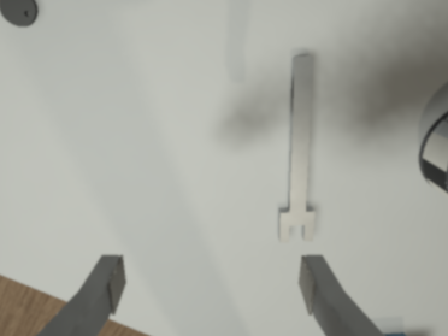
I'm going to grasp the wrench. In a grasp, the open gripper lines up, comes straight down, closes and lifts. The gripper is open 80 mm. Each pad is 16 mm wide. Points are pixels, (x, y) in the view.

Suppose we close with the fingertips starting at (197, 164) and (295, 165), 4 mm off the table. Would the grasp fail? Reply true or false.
true
